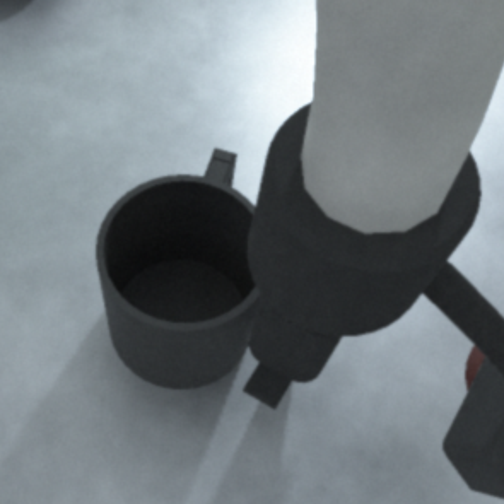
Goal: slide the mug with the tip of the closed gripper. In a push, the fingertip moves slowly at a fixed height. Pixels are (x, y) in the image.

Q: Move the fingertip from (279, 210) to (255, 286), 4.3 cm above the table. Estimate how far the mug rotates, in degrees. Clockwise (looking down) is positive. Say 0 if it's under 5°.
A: 28
